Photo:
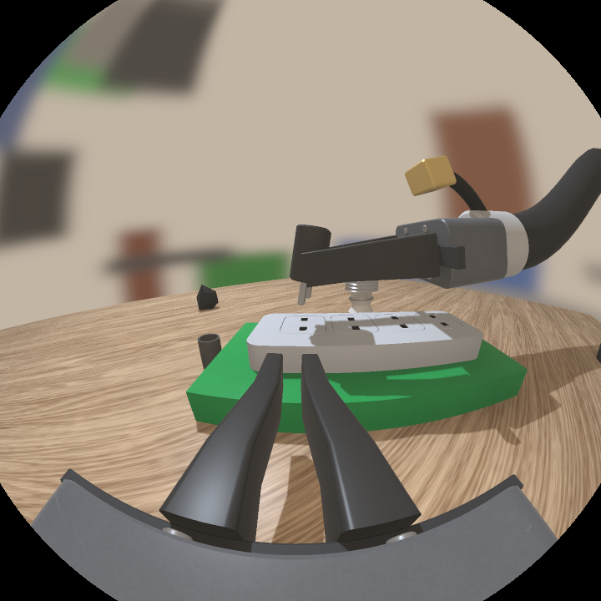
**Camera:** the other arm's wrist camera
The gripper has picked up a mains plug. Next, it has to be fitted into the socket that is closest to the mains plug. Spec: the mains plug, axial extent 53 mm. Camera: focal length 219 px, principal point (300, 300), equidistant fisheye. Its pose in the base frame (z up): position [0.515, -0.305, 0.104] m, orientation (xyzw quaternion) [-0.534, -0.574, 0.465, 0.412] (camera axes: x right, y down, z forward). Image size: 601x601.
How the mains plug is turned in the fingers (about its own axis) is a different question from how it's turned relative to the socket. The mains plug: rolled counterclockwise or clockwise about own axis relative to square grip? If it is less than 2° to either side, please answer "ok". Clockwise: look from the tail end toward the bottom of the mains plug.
Clockwise

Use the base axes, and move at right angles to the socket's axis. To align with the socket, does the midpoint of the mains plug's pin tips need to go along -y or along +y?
-y

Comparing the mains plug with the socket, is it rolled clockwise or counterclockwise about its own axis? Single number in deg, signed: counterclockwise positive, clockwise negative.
-10

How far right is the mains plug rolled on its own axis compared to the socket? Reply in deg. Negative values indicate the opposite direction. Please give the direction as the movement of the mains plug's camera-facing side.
-10

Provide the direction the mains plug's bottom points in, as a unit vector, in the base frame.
[-0.02, -0.17, -0.99]

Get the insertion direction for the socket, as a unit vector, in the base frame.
[0.00, 0.00, -1.00]

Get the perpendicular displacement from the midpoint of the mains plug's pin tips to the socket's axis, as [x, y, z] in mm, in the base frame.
[-10.5, -1.7, 0.0]

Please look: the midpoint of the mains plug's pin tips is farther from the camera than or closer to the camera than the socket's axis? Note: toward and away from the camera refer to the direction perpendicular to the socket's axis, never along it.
Closer

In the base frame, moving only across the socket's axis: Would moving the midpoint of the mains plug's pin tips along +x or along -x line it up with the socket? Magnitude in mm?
Unclear from this view: somewhere between 15.0 mm -x and 4.0 mm -x. I'd look again from closer, or from another side.

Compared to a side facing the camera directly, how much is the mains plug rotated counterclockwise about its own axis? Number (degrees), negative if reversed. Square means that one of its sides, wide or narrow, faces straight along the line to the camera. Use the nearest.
-10

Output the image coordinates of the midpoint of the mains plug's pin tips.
(304, 300)

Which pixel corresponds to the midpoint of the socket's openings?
(303, 323)

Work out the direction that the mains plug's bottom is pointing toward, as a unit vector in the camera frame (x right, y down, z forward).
[-0.14, 0.96, 0.26]

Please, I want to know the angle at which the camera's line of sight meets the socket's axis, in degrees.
71

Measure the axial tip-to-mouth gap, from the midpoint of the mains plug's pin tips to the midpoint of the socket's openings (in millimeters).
21.6

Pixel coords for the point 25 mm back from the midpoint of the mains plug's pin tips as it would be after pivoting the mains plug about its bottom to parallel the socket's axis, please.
(303, 266)

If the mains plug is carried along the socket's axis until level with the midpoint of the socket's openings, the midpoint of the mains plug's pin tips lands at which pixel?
(305, 328)
